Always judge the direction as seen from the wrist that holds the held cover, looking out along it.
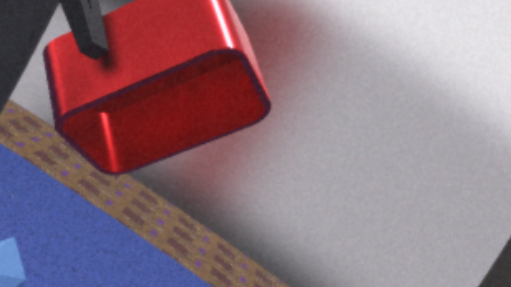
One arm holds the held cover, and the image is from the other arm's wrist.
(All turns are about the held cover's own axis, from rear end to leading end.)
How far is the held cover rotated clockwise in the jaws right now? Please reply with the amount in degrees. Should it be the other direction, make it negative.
-19
